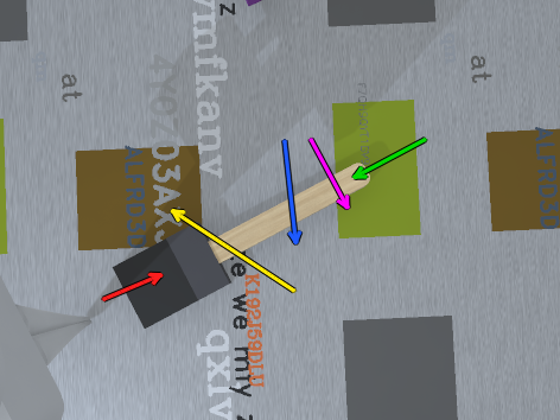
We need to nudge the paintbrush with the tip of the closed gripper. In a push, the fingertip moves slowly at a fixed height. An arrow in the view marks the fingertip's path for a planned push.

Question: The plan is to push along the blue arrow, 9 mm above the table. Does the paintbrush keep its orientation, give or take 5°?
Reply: No.
